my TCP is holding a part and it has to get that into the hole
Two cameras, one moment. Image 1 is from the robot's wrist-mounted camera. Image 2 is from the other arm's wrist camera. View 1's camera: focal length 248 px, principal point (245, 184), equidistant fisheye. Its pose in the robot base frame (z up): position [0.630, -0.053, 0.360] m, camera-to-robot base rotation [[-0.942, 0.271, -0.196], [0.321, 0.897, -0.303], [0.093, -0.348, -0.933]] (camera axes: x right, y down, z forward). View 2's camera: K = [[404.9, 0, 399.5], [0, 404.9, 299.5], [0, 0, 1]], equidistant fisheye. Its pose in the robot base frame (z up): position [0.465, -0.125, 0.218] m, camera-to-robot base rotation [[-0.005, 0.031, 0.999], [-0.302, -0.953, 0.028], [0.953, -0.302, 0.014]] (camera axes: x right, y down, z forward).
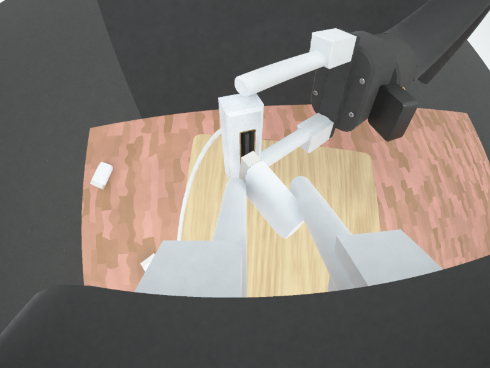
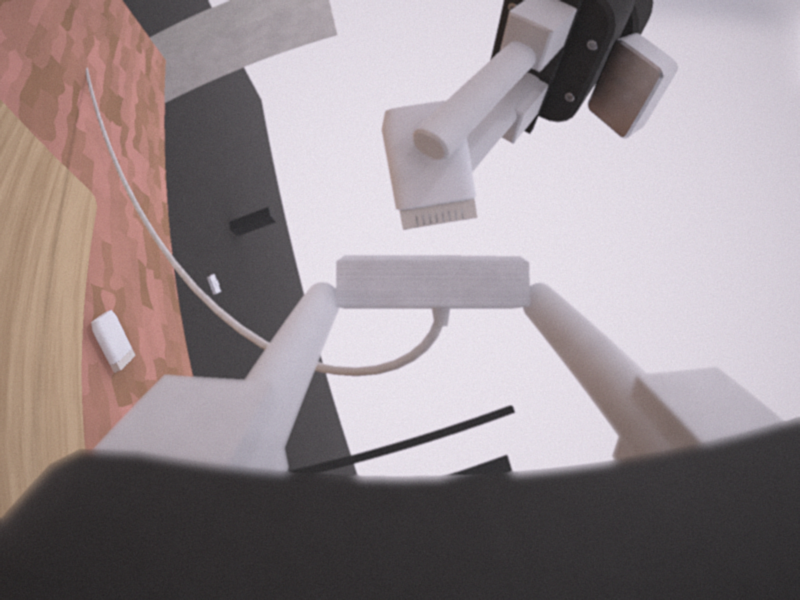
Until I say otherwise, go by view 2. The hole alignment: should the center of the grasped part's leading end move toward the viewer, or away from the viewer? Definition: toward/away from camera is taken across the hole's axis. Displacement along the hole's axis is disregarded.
Toward
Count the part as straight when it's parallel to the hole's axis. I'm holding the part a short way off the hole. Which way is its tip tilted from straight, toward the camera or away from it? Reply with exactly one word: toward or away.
away
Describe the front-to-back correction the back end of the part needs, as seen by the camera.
Leaning away from the camera
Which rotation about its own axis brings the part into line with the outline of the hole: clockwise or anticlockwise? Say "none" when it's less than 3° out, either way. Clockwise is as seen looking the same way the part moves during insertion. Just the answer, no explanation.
none
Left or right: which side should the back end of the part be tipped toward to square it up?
Right
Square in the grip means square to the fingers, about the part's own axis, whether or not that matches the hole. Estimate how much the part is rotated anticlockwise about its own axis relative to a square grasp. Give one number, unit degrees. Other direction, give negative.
-7
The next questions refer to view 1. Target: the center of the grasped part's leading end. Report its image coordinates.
(244, 167)
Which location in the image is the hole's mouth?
(247, 148)
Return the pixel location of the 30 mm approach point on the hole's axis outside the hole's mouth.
(266, 189)
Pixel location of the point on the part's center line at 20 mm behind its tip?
(268, 196)
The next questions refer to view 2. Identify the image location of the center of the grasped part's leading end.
(439, 223)
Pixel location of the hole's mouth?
(440, 258)
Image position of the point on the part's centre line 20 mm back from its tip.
(429, 166)
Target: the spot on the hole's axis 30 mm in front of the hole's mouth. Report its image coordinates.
(438, 172)
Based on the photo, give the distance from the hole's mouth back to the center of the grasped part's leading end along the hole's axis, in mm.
14 mm
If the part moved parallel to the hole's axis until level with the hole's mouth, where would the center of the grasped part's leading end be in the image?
(440, 261)
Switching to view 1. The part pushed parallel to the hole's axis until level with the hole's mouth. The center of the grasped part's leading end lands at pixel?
(237, 150)
